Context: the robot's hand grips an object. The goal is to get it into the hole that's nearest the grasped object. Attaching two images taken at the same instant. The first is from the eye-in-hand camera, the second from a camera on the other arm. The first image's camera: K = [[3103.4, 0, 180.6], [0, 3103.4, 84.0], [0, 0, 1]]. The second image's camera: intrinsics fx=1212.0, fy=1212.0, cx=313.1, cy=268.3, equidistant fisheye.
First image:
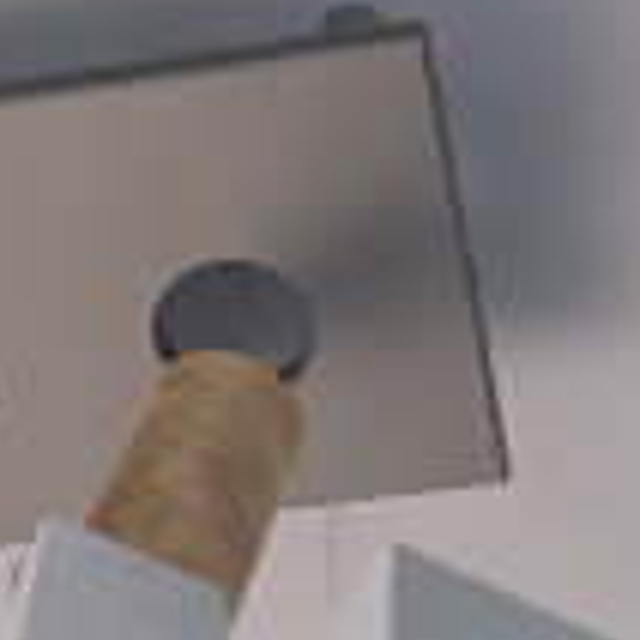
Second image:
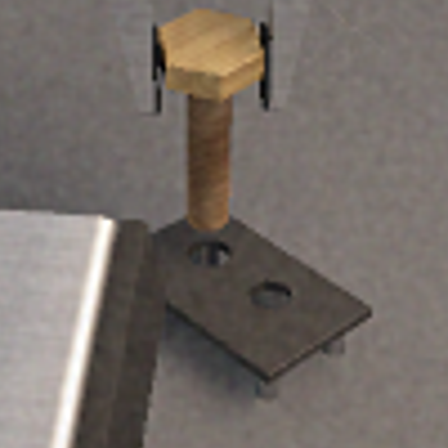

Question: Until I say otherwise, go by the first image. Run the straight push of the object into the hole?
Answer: No. Tilt the object's tail end 9 degrees right and 3 degrees farther from the camera, pivoting on its leading end. Then slide it straight in.
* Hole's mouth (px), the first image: [234, 331]
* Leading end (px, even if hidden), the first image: [227, 415]
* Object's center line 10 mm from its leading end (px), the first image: [189, 502]
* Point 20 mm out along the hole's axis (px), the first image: [211, 521]
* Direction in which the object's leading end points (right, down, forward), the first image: [0.22, -0.39, 0.89]
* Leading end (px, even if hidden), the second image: [207, 219]
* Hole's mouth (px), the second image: [208, 252]
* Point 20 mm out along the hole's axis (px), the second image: [208, 180]
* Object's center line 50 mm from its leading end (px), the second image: [210, 40]
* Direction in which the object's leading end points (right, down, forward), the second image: [-0.07, 0.67, 0.74]
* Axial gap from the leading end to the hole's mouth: 9.5 mm
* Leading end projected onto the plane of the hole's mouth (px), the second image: [208, 252]
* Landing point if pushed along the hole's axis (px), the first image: [237, 330]
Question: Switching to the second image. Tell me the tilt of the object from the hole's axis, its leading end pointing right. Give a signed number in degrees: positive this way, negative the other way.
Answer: -1
